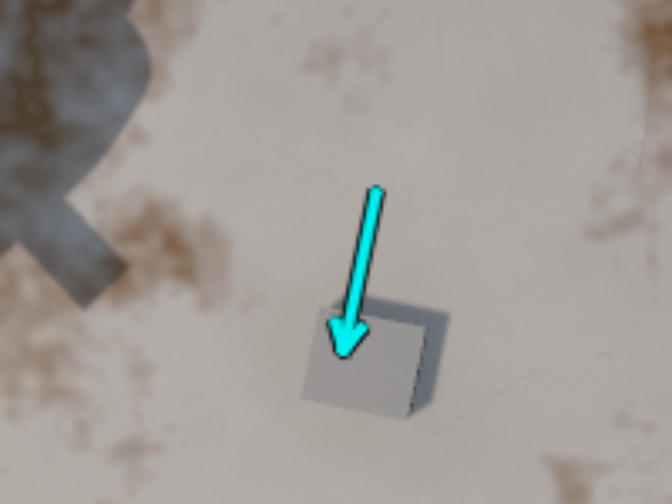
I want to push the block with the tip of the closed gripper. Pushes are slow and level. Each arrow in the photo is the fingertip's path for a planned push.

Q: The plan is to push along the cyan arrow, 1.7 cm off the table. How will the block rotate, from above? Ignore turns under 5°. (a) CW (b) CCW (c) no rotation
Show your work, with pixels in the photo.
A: The push goes from [376, 192] to [343, 350].
In the photo, it goes mostly down.
The center of mass is at [366, 362].
The push's line passes left of the center of mass.
Pushing down, left of the center of mass, turns it counterclockwise.
Answer: b
